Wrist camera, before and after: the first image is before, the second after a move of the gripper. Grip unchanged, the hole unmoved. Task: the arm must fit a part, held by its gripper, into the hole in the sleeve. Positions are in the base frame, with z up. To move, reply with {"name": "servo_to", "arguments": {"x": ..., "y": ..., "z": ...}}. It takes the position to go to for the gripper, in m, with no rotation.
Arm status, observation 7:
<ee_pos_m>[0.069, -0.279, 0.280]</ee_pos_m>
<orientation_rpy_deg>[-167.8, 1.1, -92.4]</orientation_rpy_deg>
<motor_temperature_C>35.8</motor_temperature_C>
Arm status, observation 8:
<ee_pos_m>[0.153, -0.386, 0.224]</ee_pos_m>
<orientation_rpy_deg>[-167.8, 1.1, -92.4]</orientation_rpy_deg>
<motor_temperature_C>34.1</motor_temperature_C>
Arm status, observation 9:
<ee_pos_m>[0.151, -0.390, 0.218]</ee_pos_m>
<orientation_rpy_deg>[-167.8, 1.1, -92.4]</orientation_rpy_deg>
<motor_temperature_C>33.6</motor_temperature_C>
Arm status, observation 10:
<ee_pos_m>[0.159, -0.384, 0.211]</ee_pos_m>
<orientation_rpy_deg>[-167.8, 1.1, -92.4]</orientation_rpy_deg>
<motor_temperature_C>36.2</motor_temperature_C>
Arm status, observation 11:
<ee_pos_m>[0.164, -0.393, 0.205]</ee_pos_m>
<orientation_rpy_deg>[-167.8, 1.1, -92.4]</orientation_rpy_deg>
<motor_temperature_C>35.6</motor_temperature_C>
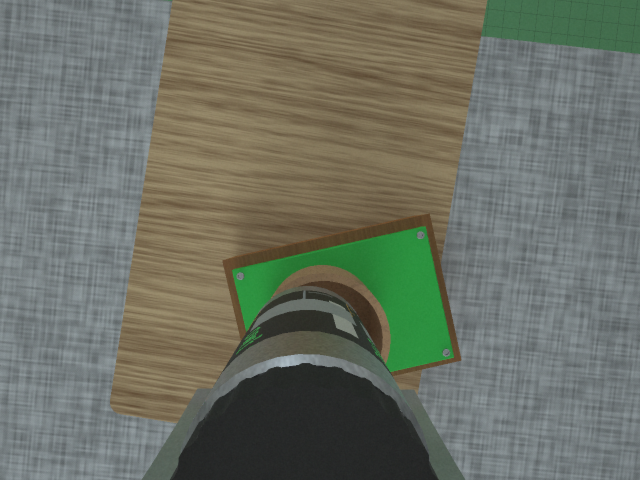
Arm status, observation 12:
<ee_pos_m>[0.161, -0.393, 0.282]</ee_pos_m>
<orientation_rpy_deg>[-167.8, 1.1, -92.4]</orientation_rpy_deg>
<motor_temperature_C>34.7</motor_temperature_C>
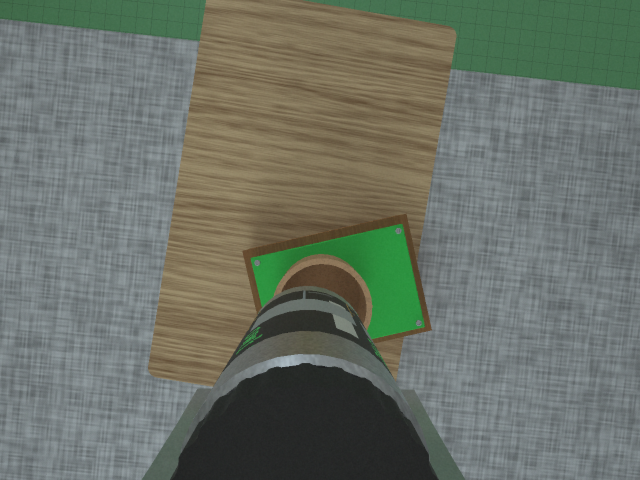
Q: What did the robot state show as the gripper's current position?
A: [0.161, -0.393, 0.282]
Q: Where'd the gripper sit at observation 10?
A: [0.159, -0.384, 0.211]
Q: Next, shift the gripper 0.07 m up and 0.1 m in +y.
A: {"name": "servo_to", "arguments": {"x": 0.161, "y": -0.293, "z": 0.352}}
